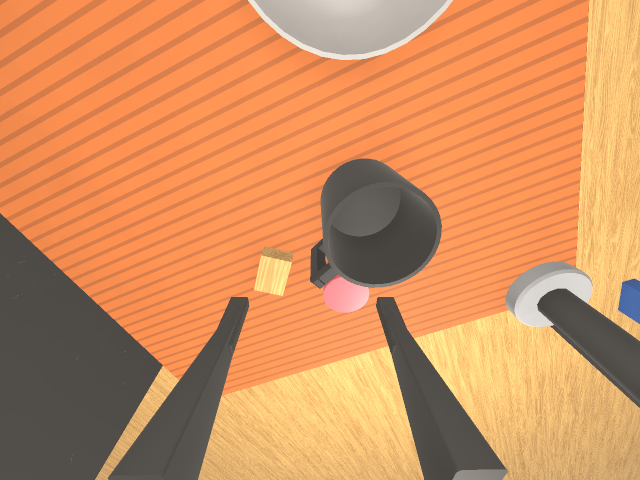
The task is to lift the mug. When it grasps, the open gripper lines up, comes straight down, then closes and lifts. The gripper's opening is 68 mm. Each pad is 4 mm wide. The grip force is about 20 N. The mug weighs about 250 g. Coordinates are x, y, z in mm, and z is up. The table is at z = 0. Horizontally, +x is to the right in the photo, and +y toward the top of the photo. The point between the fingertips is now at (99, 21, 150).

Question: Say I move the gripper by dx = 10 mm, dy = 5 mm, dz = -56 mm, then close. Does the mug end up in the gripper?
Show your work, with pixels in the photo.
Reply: Open fingertips: (279, 244) and (373, 245)
Their height above the table: 95 mm
Way in: clear.
Between the pads: nothing. They close 3 mm short of it.
Answer: No.

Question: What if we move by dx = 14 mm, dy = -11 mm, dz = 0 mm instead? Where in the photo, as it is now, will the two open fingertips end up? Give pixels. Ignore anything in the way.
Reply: (277, 317) and (399, 317)

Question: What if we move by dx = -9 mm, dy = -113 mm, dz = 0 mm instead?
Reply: (255, 422) and (348, 421)
